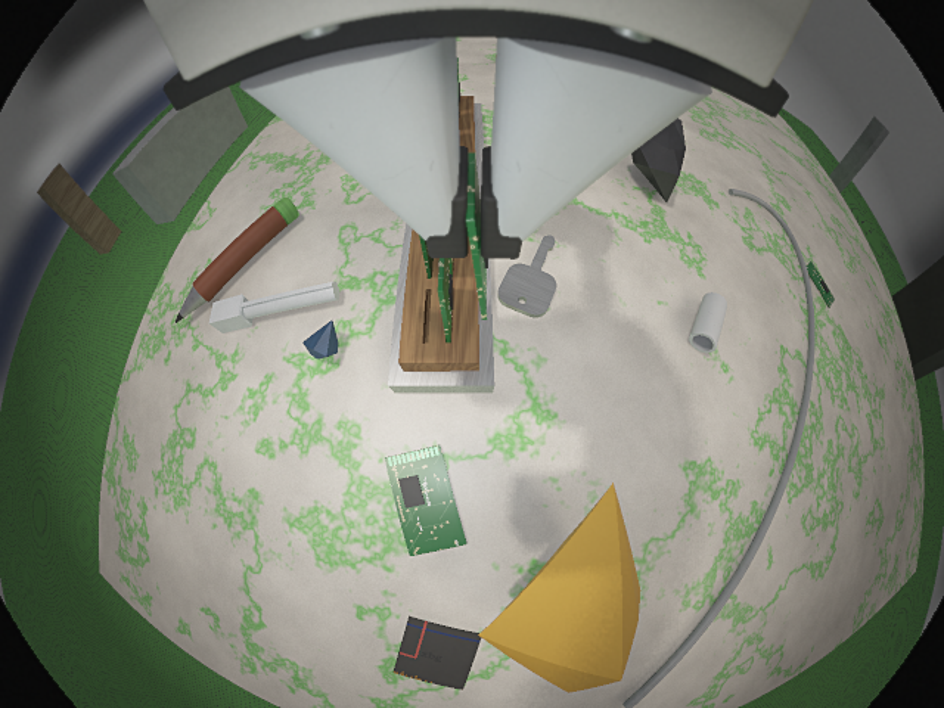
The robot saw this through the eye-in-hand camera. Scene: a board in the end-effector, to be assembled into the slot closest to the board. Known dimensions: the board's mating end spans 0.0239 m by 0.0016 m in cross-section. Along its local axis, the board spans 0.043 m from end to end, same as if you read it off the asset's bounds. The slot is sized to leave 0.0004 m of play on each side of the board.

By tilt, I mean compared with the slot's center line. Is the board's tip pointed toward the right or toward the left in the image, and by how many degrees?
Toward the right, 6°

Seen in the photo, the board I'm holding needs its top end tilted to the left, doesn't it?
No

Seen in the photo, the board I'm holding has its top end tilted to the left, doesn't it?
Yes

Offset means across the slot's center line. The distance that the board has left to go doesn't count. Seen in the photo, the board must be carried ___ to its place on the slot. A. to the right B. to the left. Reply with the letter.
B

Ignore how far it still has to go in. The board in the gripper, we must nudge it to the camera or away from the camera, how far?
Away from the camera, 7 mm.

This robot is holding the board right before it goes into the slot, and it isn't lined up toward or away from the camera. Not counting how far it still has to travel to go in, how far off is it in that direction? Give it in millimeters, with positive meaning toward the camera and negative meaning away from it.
+7 mm

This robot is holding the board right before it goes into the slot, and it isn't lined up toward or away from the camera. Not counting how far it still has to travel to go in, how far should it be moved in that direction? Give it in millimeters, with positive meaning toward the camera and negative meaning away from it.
-7 mm
